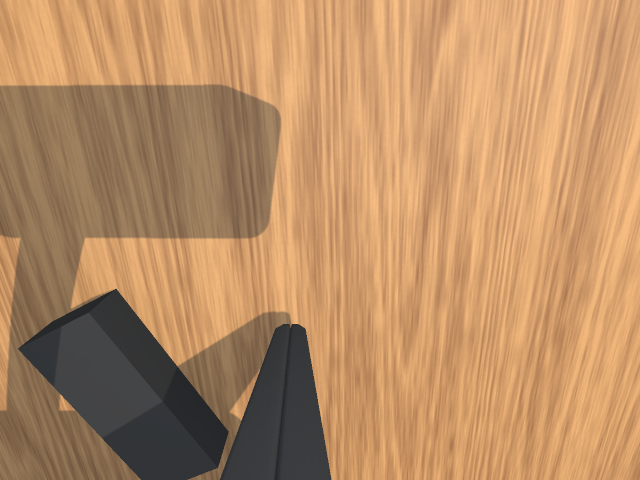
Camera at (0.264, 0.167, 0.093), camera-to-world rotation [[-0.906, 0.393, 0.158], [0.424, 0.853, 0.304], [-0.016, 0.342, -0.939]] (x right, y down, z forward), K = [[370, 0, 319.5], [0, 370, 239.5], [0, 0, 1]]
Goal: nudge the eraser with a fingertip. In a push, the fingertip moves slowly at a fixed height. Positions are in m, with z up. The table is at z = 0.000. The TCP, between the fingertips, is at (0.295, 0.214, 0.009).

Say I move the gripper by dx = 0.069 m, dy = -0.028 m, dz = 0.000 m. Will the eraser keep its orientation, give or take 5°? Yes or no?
No

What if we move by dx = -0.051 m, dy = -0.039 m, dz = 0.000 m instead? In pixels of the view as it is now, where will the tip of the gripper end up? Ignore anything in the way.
(426, 100)

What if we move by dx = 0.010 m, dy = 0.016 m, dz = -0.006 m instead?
(287, 371)

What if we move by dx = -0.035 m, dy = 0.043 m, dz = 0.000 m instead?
(466, 404)

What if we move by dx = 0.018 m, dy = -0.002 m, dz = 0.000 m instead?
(228, 348)
